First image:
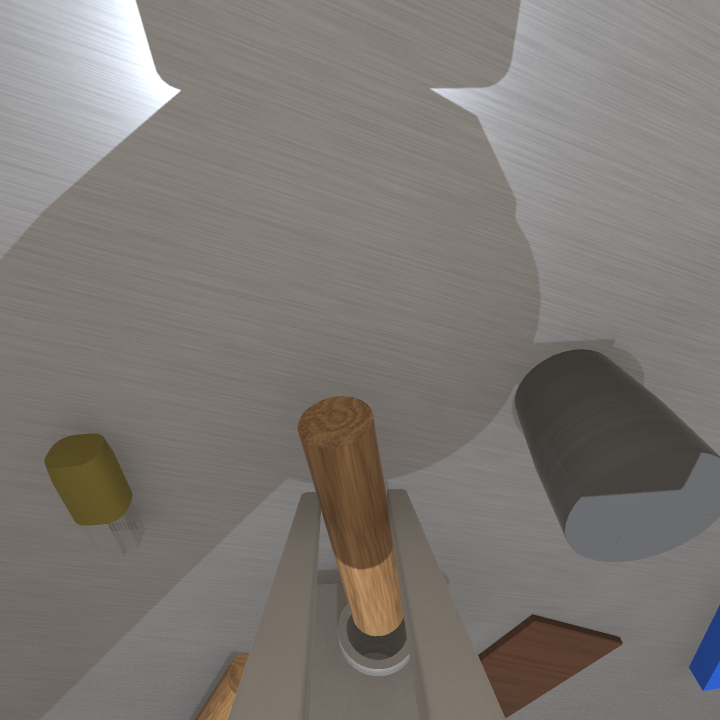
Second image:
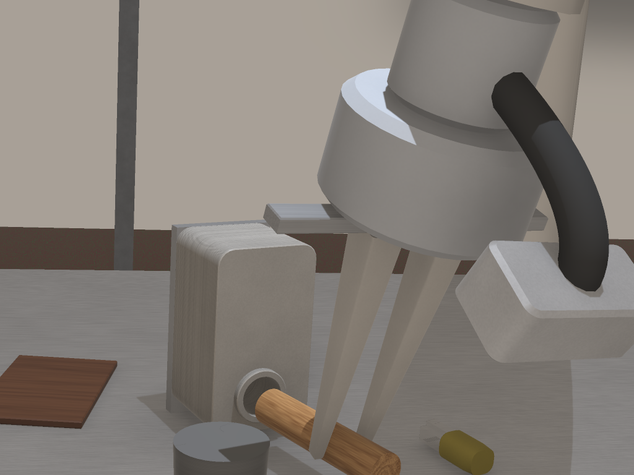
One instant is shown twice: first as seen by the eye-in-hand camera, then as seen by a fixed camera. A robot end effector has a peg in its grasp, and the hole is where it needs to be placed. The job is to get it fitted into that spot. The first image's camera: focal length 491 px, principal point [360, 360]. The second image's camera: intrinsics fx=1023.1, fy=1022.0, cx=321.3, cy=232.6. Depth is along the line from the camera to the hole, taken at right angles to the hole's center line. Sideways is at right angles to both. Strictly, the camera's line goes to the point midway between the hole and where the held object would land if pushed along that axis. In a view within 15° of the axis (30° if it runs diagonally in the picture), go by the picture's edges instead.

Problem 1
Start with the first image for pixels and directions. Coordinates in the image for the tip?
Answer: [378, 608]
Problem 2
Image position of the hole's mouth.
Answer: [377, 626]
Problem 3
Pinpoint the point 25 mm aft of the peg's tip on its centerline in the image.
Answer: [366, 559]
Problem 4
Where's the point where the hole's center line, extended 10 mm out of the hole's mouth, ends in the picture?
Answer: [377, 609]
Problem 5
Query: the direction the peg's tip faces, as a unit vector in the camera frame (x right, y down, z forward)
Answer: [0.14, 0.81, 0.57]
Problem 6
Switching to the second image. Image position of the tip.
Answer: [270, 406]
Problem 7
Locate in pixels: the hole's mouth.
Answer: [262, 396]
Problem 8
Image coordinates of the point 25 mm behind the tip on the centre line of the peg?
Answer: [305, 426]
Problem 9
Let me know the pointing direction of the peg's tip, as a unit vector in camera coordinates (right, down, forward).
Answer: [-0.62, -0.21, 0.76]
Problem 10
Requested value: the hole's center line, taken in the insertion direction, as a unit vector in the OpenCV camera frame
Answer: [-0.51, -0.21, 0.83]
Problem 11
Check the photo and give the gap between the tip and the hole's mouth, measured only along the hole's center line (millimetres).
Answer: 8.0
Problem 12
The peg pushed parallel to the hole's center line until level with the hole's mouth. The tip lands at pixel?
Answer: [261, 399]
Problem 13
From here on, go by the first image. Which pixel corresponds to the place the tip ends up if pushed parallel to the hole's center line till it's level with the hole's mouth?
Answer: [377, 622]
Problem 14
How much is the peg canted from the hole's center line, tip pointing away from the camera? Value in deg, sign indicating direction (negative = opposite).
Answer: 1.0
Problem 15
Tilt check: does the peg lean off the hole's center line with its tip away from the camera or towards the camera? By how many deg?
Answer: 1.0° away
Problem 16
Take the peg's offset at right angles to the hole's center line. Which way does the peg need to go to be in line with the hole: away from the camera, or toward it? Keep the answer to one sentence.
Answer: It needs to go toward the camera.
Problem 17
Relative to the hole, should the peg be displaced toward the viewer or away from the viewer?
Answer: Toward the viewer
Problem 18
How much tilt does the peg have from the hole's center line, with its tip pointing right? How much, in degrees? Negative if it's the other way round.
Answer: 7.7
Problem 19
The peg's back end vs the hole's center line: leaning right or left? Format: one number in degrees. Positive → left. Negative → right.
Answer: 7.7
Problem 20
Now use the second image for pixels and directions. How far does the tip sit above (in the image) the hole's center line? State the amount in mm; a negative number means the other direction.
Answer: -1.2
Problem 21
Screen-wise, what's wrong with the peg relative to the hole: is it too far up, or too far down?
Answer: It's too far down on the screen.
